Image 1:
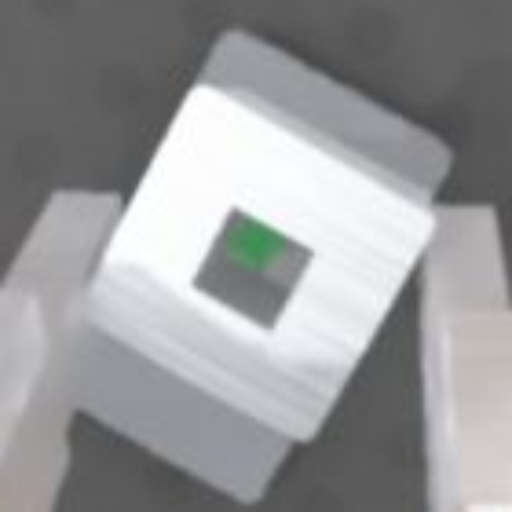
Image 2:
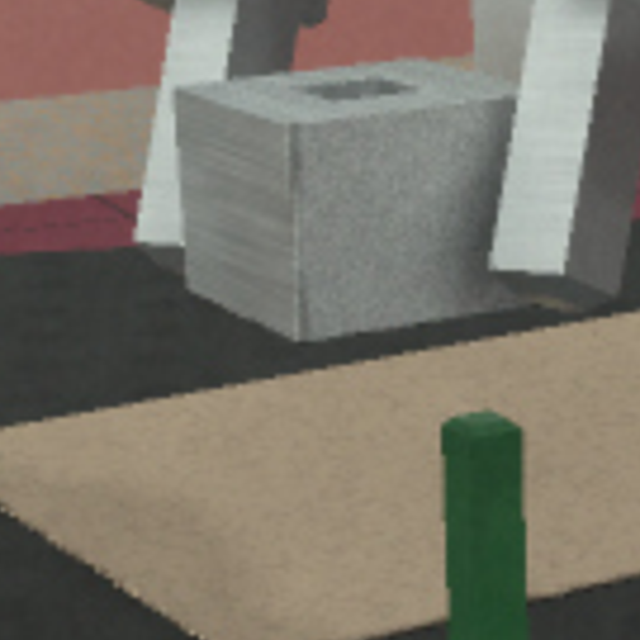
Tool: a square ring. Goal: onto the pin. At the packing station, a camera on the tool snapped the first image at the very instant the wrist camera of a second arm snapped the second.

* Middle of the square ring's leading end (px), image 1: [278, 239]
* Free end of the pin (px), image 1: [227, 271]
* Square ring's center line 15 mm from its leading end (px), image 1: [260, 259]
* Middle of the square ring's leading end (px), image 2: [366, 296]
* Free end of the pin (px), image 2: [481, 417]
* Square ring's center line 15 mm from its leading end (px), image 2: [359, 147]
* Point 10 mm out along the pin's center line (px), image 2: [478, 322]
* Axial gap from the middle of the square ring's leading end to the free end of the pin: 13.3 mm
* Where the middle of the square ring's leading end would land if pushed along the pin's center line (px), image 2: [372, 422]
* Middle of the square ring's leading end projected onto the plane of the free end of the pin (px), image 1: [292, 225]

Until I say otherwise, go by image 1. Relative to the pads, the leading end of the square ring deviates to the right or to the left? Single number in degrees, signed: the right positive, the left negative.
+2

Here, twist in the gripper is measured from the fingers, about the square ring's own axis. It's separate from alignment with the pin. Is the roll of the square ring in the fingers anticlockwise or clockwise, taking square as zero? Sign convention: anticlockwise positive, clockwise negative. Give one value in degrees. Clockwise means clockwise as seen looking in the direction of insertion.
-27

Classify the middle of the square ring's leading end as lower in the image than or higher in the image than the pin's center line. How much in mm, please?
Higher, 6.7 mm

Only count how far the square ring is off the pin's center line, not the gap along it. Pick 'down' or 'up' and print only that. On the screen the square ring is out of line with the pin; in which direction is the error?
up
